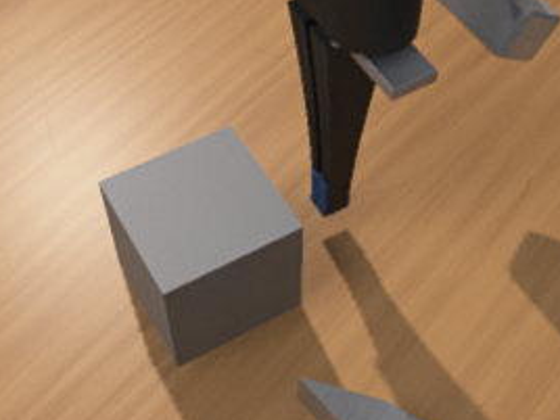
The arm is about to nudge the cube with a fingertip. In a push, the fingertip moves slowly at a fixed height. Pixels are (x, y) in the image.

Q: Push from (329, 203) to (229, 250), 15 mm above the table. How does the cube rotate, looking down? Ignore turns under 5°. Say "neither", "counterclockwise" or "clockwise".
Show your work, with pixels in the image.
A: In the image, it goes mostly left.
The center of mass is at (204, 245). Projected to the push's height, it's at (206, 264).
The push's line passes through the center of mass.
Pushing left, through the center of mass, slides it with almost no turn.
Answer: neither
